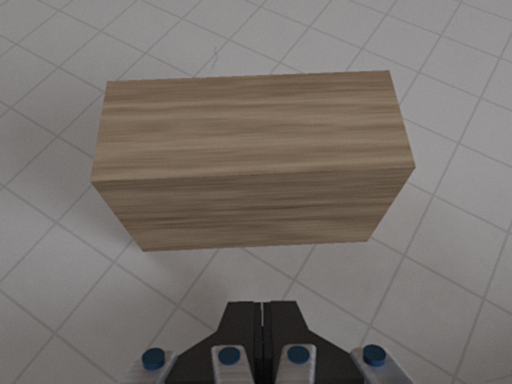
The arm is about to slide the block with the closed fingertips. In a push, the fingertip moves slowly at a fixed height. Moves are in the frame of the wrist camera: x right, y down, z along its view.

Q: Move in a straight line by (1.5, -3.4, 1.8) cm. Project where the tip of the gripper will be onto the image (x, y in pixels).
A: (311, 203)

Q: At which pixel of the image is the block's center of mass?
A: (252, 170)

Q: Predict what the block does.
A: It slides, and turns counterclockwise by about 25° (seen from above).
